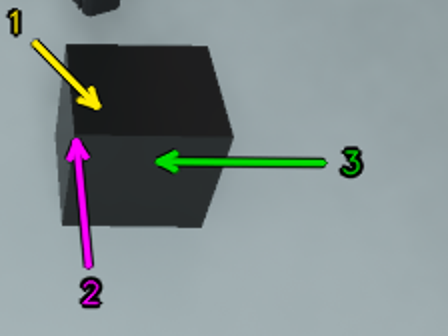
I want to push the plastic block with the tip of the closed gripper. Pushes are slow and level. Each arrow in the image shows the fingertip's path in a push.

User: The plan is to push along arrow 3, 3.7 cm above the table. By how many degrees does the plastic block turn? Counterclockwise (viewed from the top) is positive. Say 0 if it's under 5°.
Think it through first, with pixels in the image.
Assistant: The push goes from (323, 163) to (159, 161).
In the image, it goes mostly left.
The center of mass is at (134, 136). Projected to the push's height, it's at (138, 116).
The push's line passes below the center of mass.
Pushing left, below the center of mass, turns it clockwise.
Answer: -34
